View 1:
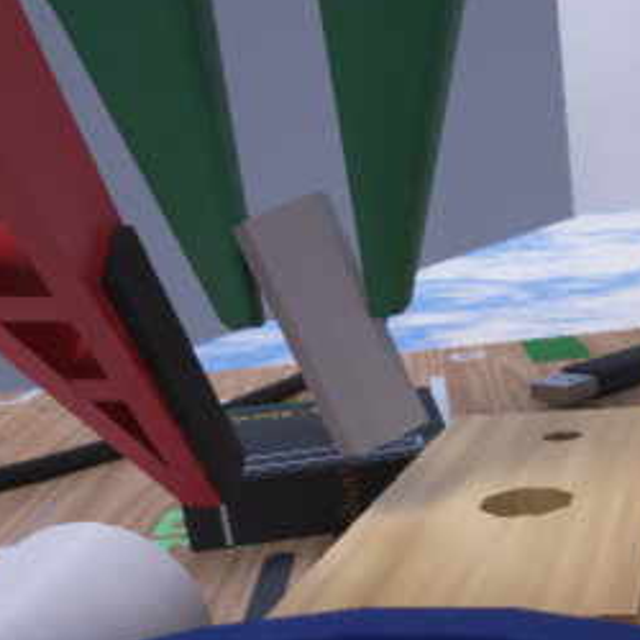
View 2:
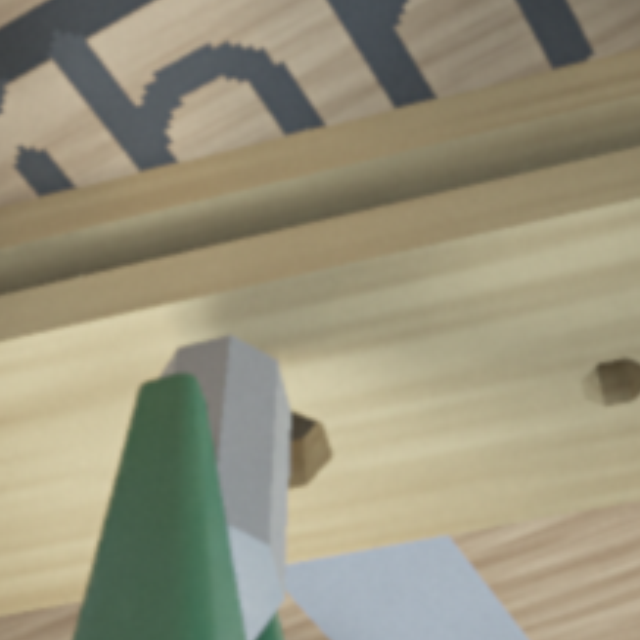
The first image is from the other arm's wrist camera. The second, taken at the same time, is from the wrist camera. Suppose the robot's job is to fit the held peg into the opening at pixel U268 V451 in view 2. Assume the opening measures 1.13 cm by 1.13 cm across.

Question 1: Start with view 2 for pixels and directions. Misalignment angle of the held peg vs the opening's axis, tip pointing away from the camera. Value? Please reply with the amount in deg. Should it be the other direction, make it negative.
+18
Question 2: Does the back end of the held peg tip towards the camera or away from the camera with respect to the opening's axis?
towards
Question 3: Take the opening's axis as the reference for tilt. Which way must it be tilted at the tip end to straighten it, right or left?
left
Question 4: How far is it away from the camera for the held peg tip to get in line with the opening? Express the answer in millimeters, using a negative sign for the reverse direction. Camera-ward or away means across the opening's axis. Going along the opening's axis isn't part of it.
+16.2
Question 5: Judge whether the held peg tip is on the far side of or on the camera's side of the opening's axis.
camera's side
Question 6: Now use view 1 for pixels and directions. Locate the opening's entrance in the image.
(526, 501)
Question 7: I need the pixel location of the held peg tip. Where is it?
(385, 437)
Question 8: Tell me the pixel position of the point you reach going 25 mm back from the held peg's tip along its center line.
(293, 240)
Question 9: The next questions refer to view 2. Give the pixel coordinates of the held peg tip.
(220, 397)
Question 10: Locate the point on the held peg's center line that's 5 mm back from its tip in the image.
(217, 426)
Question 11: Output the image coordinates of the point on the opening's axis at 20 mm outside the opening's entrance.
(277, 620)
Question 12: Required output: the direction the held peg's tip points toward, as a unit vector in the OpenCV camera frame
[0.12, -0.53, 0.84]
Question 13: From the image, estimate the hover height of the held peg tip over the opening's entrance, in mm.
8.9 mm
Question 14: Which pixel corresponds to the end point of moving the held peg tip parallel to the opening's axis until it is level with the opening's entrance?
(218, 324)
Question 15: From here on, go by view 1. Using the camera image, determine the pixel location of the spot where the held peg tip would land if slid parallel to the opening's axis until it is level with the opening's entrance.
(395, 507)
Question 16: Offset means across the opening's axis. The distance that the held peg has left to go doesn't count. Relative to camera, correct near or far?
Near
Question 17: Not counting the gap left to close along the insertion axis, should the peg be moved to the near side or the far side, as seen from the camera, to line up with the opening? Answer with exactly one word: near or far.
near
